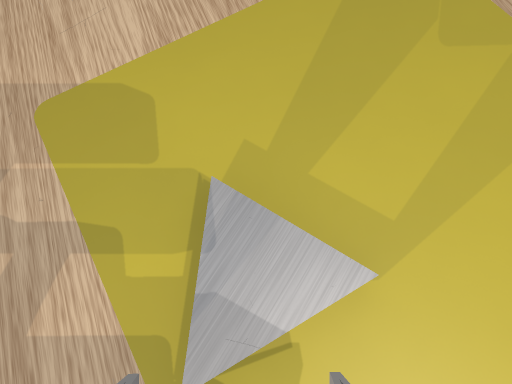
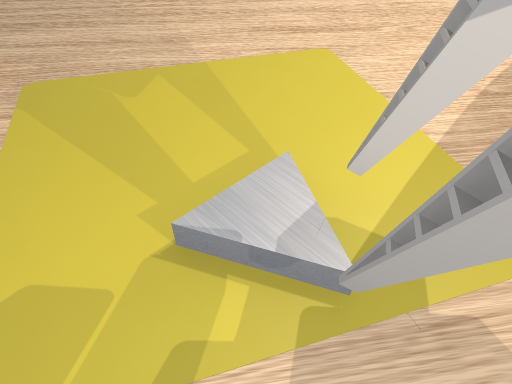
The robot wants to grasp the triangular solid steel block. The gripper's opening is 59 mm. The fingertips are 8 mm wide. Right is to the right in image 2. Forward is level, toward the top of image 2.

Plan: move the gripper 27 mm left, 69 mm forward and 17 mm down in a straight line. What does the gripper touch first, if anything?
The triangular solid steel block
